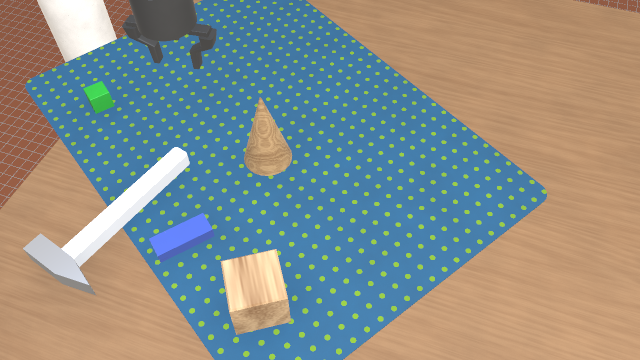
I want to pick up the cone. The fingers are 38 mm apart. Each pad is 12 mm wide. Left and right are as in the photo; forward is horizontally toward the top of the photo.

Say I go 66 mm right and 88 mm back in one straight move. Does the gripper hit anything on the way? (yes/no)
yes
